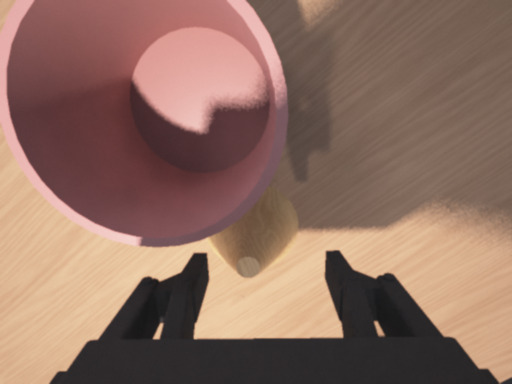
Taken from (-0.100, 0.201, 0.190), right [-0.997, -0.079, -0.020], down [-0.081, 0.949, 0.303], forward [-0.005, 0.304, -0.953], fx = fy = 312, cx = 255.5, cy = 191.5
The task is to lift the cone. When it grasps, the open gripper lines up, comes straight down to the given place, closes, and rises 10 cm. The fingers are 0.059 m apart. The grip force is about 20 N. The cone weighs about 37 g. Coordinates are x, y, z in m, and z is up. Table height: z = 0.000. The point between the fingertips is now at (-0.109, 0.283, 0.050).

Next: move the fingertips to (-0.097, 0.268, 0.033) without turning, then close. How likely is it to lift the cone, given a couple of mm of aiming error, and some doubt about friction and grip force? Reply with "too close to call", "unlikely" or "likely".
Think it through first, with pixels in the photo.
Open fingertips: (193, 223) and (301, 221)
Their height above the table: 0.033 m
Way in: clear.
The fingers overlap it by 0.010 m from their tips.
They meet a corner or a slope.
That's too steep for friction to hold.
Answer: unlikely
